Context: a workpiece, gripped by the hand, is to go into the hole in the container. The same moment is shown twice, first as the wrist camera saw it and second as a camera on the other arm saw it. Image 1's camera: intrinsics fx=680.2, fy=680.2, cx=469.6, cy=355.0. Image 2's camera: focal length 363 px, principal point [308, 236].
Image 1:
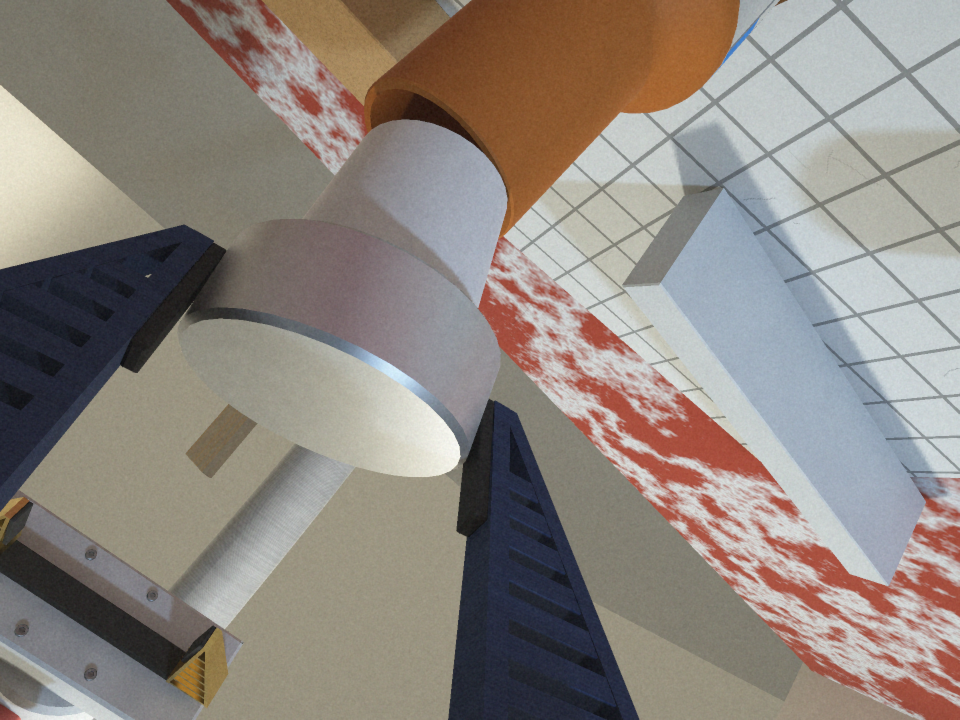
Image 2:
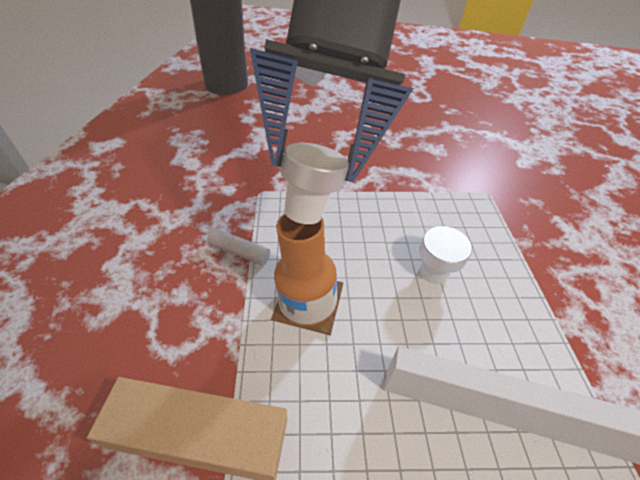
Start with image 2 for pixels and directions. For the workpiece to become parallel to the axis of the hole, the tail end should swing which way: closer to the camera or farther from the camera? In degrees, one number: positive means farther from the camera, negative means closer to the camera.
-11
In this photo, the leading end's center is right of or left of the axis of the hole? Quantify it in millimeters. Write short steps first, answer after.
Leading end at [302, 213], hole at [300, 224]
Gap along the axis ≈ 6.1 mm
Pushed straight in, it lands at [303, 219]
Its miss has a component of 3.7 px right
Scale that way ≈ 1.31 px/mm
Offset = 3.7 / 1.31 = 2.8 mm
Answer: Right, 2.8 mm
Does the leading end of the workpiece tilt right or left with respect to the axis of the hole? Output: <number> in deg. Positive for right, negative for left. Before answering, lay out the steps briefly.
Leading end at [302, 213]
30 mm back along its center line: [311, 177]
If it were straight, that would be at [299, 181]
The difference has a component of 12.4 px right
At about 1.42 px/mm, that's 12.4 / 1.42 = 8.7 mm
Its tail end leans asin(8.7 / 30) = 17° that way, so its leading end points left
Answer: -17
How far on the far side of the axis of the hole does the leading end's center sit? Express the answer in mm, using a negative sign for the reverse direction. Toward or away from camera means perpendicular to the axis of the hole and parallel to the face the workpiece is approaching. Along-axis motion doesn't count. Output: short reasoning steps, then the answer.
Image 2: leading end at [302, 213], hole at [300, 224]
Image 1: leading end at [431, 185], hole at [435, 167]
Let g be the gap along the axis, d the offset away from image 2's camera, and s the offset to the right in image 2
s ≈ 2.8 mm
In image 2 it looks 8.0 mm out along the axis: 0.71 g + 0.7 d - 0.01 s = 8.0
In image 1 it looks 2.6 mm out along the axis: 0.88 g - 0.48 d - 0.09 s = 2.6
Solving: g = 6.1 mm, d = 5.3 mm
Answer: 5.3
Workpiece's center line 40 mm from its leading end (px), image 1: [340, 369]
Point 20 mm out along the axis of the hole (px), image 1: [364, 235]
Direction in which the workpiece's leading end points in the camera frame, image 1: [0.32, -0.82, 0.48]
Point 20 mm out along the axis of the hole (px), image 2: [297, 204]
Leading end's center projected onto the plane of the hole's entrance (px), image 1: [453, 164]
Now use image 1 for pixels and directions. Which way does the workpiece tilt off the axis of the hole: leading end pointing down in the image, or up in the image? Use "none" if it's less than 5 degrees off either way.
Up
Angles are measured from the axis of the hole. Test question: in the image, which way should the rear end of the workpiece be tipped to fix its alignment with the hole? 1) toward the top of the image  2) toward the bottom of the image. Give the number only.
1
